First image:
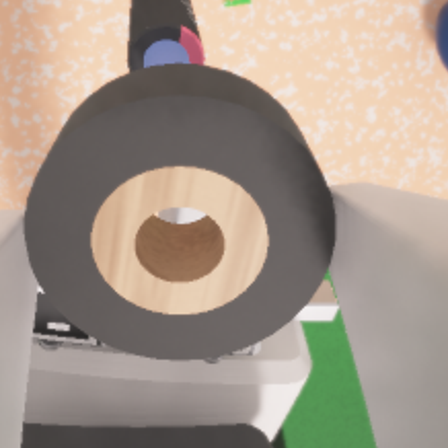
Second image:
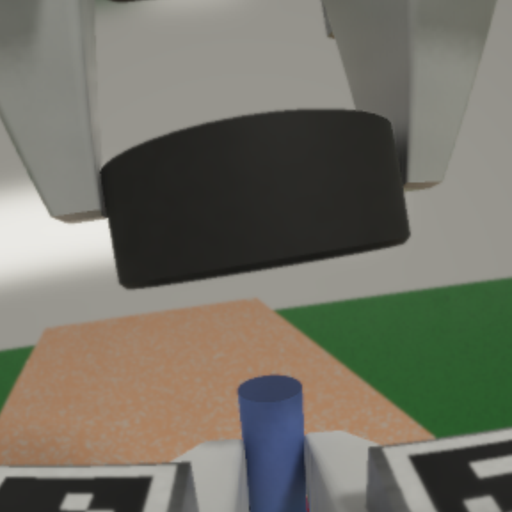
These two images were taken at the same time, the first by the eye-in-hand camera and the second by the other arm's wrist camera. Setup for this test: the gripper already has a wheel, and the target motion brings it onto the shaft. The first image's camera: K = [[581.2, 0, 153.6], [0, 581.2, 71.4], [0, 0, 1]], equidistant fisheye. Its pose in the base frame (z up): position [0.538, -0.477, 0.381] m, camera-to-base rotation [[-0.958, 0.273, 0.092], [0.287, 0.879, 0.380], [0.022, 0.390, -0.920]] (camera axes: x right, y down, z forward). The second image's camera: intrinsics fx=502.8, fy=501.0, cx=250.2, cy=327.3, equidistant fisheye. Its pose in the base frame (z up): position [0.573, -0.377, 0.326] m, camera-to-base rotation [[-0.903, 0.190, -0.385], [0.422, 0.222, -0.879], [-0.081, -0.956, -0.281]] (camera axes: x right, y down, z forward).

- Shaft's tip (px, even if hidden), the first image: (171, 118)
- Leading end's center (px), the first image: (180, 190)
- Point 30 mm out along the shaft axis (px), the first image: (183, 241)
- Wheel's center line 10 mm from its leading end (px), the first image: (179, 228)
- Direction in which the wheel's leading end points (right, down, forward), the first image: [0.05, -0.26, 0.96]
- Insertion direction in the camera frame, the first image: [-0.02, -0.41, 0.91]
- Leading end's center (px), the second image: (265, 263)
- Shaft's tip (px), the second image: (269, 387)
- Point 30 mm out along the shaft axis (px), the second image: (252, 164)
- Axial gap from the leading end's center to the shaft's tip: 17.7 mm
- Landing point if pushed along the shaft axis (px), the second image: (274, 392)
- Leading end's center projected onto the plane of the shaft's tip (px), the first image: (173, 126)

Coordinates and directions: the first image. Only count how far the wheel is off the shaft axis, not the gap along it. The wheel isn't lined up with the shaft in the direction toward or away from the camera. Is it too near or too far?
Too far

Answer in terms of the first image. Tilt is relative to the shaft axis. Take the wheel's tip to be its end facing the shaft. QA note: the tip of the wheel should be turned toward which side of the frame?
Left

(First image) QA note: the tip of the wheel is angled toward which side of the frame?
Right

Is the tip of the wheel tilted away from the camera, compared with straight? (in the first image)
Yes

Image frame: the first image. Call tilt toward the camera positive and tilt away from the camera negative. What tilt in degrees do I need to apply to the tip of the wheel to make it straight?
+9°

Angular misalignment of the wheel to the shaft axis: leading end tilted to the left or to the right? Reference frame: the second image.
Right

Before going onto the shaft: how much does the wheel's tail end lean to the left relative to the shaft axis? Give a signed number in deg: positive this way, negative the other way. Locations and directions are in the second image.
5
